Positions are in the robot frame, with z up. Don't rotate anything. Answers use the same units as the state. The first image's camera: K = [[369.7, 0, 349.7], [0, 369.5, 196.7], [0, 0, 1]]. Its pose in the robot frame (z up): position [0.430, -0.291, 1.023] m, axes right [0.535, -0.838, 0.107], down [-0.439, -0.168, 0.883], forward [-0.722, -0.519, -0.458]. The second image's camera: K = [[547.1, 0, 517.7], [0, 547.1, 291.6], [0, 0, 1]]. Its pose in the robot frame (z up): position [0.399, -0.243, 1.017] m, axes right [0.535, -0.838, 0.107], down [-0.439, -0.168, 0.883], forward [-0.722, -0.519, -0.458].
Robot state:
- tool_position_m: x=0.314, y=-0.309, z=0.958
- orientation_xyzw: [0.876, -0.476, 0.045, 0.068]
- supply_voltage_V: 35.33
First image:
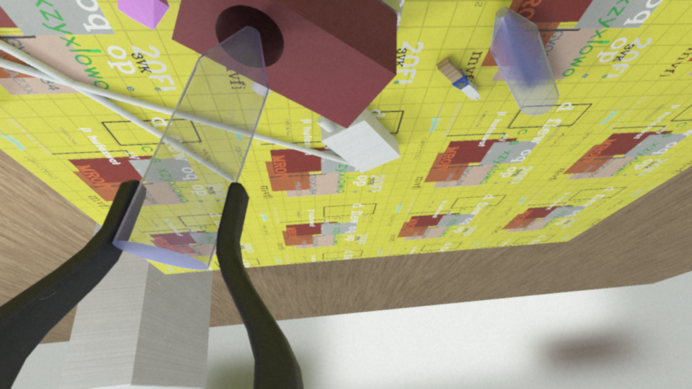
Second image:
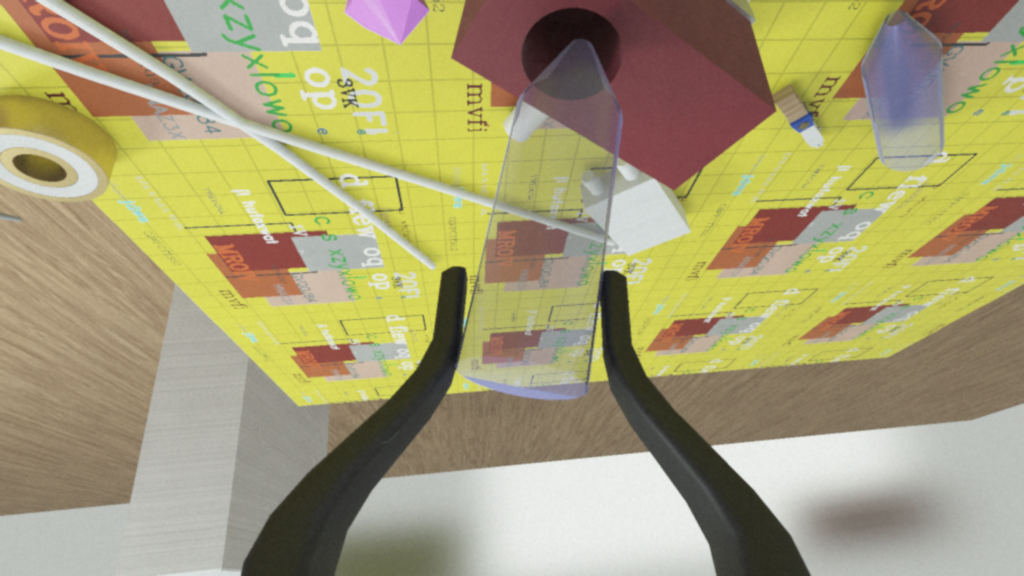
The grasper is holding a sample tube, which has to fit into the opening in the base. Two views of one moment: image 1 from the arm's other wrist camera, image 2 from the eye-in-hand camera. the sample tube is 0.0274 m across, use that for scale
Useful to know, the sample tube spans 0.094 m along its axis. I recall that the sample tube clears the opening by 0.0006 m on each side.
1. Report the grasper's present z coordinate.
0.958
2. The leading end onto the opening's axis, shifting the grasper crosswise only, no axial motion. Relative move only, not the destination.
x=-0.005, y=0.000, z=0.000
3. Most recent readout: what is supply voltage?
35.33 V
